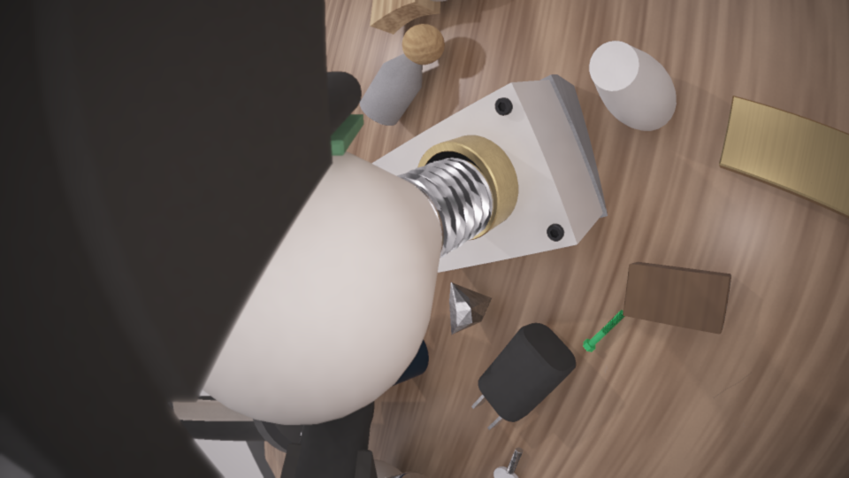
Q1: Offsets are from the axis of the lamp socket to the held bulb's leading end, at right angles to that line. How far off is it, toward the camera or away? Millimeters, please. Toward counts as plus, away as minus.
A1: +1.9 mm
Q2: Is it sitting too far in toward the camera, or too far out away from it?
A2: Too far in toward the camera
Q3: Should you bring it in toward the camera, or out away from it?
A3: Out away from it
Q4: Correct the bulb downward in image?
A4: No
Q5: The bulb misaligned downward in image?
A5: Yes
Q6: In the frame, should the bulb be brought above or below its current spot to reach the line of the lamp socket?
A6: Above
